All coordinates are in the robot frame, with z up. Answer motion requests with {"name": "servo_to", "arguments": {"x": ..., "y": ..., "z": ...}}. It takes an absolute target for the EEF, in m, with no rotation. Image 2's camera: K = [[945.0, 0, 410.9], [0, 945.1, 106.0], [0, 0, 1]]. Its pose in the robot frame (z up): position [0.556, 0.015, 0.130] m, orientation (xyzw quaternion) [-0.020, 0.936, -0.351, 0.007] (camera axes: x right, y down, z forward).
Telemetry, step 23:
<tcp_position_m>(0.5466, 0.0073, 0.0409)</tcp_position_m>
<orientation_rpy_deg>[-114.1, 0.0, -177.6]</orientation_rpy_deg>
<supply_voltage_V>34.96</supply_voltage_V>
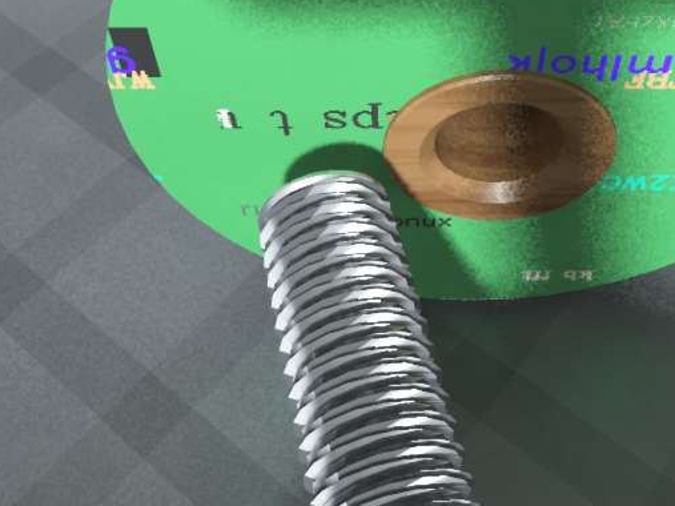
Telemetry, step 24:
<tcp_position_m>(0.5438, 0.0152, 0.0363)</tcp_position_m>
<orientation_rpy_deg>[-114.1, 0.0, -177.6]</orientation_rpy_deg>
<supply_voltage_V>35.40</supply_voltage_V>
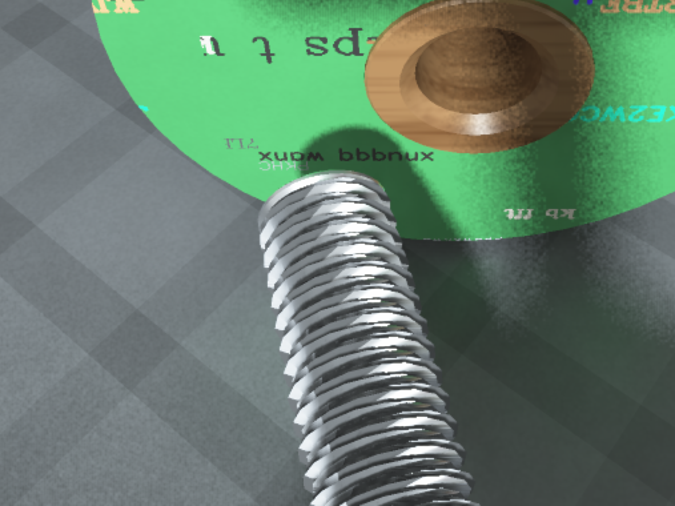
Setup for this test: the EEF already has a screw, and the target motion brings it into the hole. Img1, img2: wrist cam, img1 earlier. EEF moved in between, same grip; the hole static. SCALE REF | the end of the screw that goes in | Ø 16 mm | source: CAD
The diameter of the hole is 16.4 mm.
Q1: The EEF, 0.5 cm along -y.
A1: {"name": "servo_to", "arguments": {"x": 0.5438, "y": 0.0102, "z": 0.0363}}
